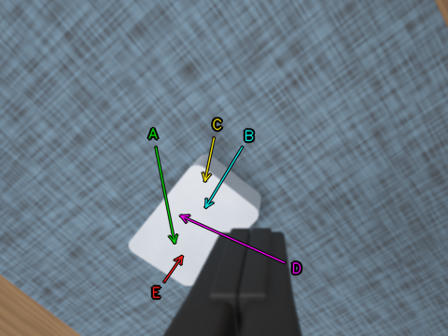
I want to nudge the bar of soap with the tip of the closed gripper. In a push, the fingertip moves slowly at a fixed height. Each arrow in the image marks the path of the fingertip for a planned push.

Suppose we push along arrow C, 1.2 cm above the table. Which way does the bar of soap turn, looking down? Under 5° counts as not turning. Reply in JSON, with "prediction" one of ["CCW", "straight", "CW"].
{"prediction": "straight"}
